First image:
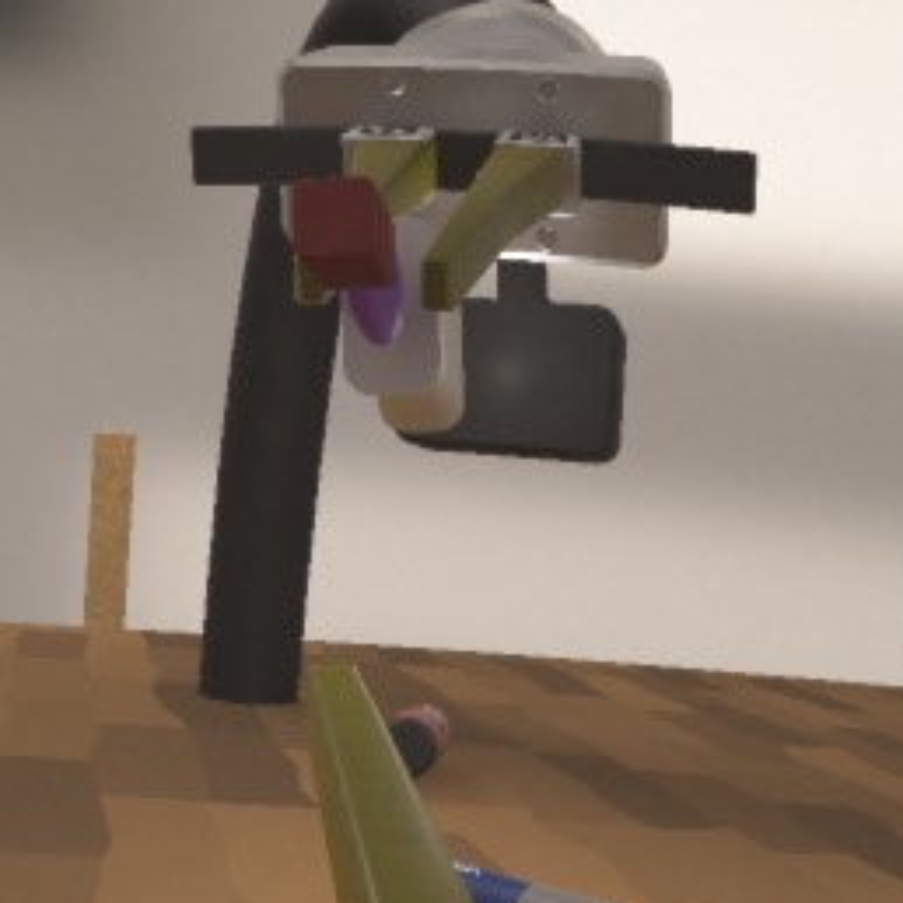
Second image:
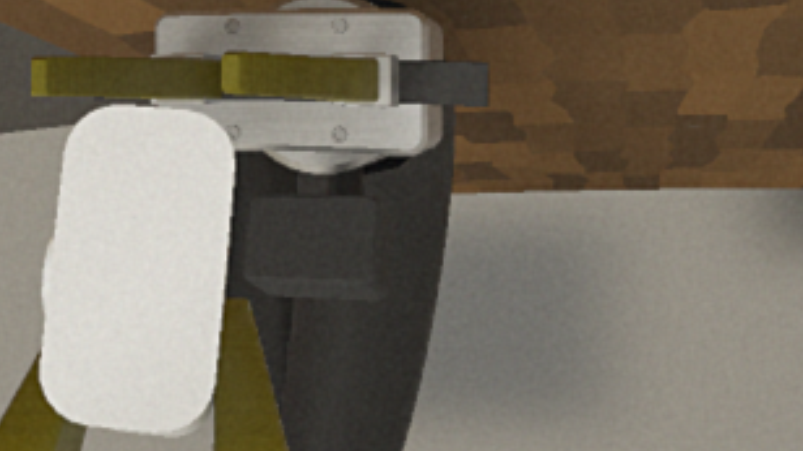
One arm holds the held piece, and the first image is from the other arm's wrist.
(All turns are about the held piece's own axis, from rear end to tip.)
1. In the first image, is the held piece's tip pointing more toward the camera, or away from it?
toward
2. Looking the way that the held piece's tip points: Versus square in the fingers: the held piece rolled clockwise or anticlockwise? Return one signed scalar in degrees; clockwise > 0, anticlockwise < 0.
6
